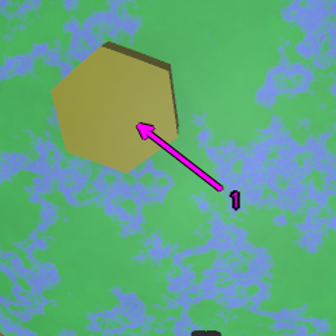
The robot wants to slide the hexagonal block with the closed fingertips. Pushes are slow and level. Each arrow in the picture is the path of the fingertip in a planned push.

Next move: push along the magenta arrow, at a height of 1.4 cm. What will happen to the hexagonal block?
It slides along with almost no turn.
